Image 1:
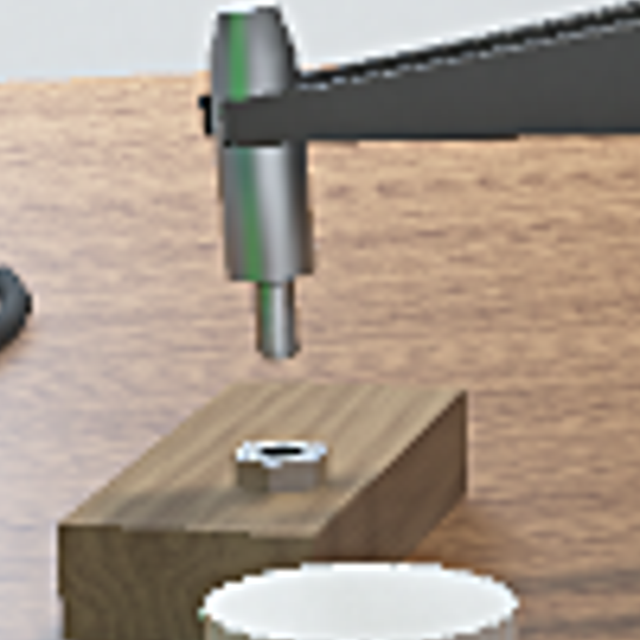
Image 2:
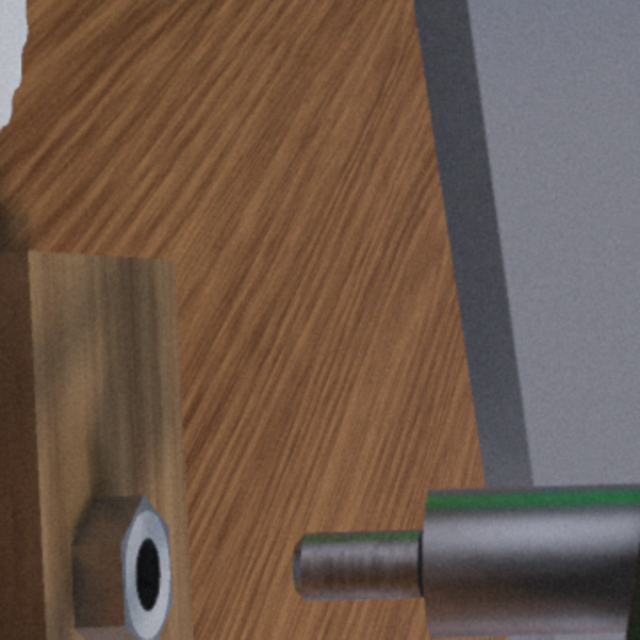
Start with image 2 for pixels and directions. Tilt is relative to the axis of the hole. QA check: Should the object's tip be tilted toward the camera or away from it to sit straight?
The tip should be tilted 4.8° away from the camera.
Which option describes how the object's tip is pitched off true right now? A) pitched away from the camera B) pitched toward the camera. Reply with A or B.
B
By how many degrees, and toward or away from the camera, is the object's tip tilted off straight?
4.8 degrees, toward the camera.
